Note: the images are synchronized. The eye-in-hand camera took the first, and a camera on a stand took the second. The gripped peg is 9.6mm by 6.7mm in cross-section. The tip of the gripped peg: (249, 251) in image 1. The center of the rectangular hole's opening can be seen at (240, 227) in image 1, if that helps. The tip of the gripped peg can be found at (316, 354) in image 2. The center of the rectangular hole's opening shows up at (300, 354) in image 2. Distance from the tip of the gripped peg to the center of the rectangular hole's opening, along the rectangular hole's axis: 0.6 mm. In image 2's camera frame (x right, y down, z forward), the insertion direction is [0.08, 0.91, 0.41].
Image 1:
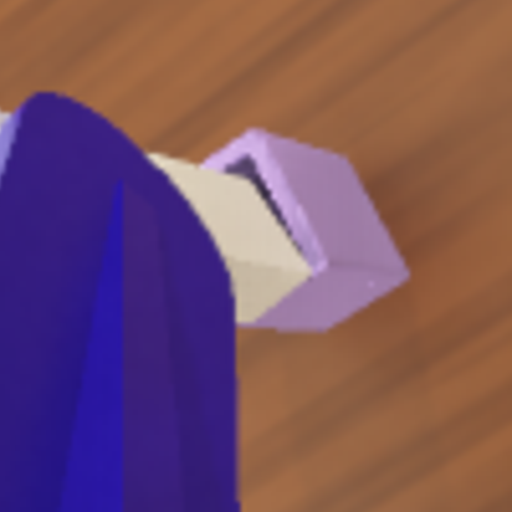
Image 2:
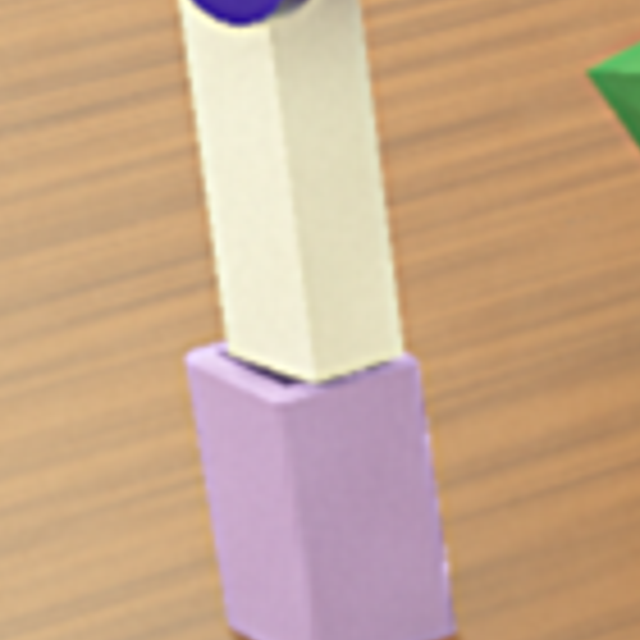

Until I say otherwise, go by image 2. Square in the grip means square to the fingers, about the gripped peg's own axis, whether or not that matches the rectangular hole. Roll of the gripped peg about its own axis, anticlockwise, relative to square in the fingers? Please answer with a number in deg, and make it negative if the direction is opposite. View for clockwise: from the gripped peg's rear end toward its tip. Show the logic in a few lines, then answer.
Across its tip, its midline runs from (272, 368) to (359, 340)
Square in the fingers, that would run from (272, 368) to (359, 340)
So it's rolled about 0°
Answer: 0

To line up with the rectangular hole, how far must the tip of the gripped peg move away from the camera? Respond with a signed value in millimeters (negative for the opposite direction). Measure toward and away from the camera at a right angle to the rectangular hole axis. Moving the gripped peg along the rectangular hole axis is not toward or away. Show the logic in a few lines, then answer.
Image 2: tip at (316, 354), rectangular hole at (300, 354)
Image 1: tip at (249, 251), rectangular hole at (240, 227)
Let g be the gap along the axis, d the offset away from image 2's camera, and s the offset to the right in image 2
s ≈ 1.0 mm
In image 2 it looks -0.1 mm out along the axis: 0.95 g + 0.31 d = -0.1
In image 1 it looks 1.8 mm across the axis (down is positive): -0.96 d - 0.27 s = 1.8
Solving: g = 0.6 mm, d = -2.2 mm
Answer: 2.2

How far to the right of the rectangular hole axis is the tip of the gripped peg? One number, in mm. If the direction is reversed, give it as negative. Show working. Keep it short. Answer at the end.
Tip at (316, 354), rectangular hole at (300, 354)
Gap along the axis ≈ 0.6 mm
Pushed straight in, it lands at (317, 362)
Its miss has a component of 15.6 px to the right
Scale that way ≈ 15.82 px/mm
Offset = 15.6 / 15.82 = 1.0 mm
Answer: 1.0

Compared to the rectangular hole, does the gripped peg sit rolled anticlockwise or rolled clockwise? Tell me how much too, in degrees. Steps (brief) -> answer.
Across its tip, its midline runs from (272, 368) to (359, 340)
Matched to the rectangular hole, that would run from (268, 366) to (363, 342)
So it's rolled about 7° anticlockwise
Answer: Anticlockwise, 7°

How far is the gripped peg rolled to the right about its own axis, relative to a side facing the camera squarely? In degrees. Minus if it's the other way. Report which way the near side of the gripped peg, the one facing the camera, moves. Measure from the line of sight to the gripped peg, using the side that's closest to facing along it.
33

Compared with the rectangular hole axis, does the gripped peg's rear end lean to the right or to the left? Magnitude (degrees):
Right, 1°

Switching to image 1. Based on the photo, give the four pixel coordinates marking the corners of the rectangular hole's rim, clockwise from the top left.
(181, 198), (247, 153), (302, 257), (233, 301)

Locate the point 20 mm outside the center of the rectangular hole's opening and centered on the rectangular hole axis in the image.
(116, 204)

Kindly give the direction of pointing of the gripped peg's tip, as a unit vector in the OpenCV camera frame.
[0.45, 0.07, 0.89]

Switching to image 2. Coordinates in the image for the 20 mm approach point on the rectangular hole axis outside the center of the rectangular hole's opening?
(254, 51)

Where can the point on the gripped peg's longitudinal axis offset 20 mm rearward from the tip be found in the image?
(275, 47)

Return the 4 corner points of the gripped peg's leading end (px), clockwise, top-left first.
(229, 353), (316, 326), (403, 354), (315, 382)

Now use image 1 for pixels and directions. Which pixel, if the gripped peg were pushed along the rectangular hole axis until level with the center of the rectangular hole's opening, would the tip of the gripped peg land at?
(253, 251)
